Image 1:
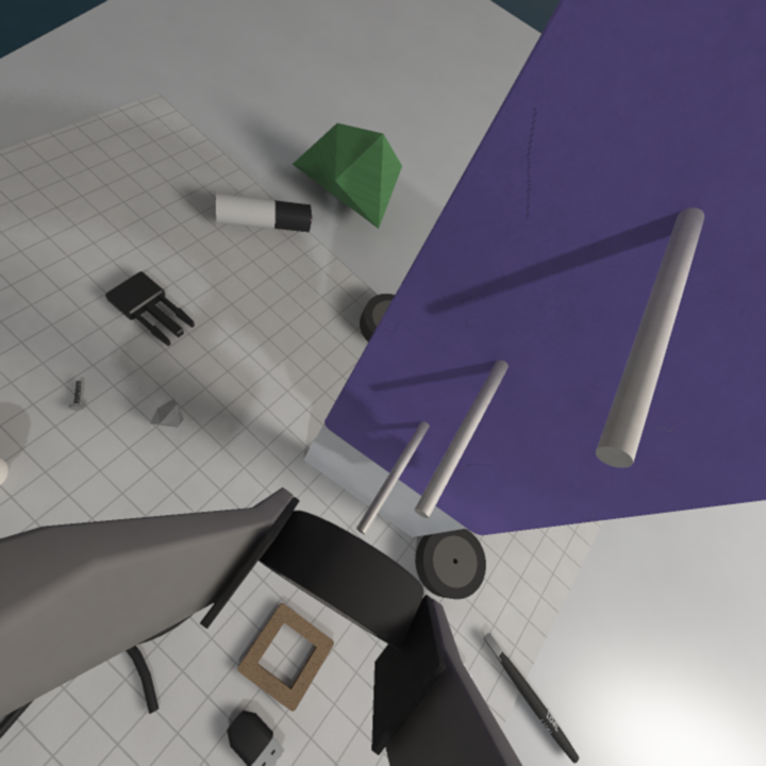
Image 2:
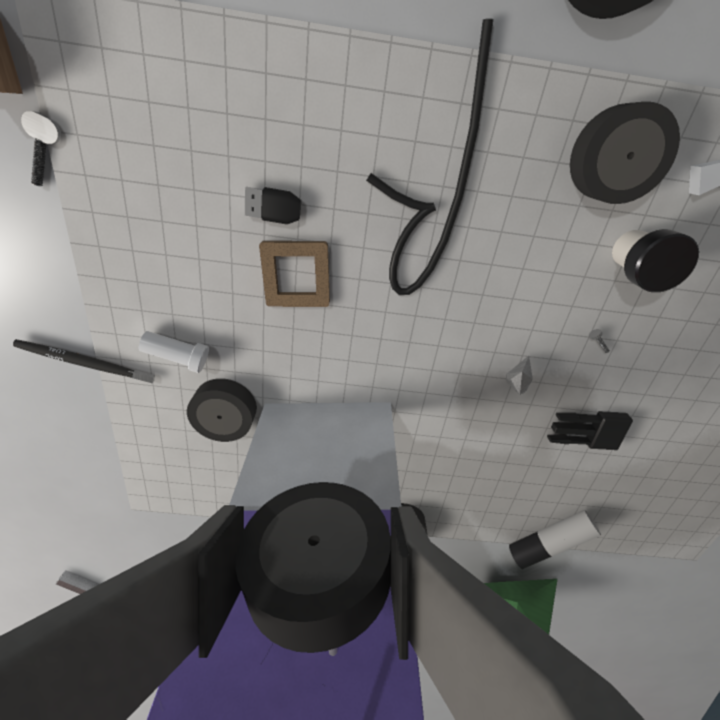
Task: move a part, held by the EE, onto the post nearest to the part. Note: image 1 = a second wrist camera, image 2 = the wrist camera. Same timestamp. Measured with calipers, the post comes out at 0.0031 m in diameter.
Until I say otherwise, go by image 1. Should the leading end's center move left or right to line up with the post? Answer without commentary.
Left
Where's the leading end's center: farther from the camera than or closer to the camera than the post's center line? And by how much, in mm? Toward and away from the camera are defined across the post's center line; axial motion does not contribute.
Farther, 0.9 mm
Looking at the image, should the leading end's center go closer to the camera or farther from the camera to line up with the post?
Closer
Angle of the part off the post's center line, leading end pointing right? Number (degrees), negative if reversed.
-2.4
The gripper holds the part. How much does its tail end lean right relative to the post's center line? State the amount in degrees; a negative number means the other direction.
+2.4
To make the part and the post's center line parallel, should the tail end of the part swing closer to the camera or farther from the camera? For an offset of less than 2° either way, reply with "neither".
neither
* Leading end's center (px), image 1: x=355, y=550
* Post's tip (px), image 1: x=360, y=531
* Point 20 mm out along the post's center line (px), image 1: x=319, y=598
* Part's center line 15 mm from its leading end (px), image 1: x=327, y=603
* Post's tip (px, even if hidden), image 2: x=326, y=584
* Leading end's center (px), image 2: x=319, y=573
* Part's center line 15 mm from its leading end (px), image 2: x=313, y=541
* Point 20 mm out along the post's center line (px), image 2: x=322, y=542
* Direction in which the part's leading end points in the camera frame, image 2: [0.06, 0.86, 0.50]
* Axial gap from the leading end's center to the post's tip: 4.9 mm
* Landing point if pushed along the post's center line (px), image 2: x=320, y=582
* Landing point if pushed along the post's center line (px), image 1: x=365, y=535
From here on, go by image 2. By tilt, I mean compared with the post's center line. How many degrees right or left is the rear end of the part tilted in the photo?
2.4° left.
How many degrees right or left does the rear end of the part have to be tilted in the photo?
2.4° right.
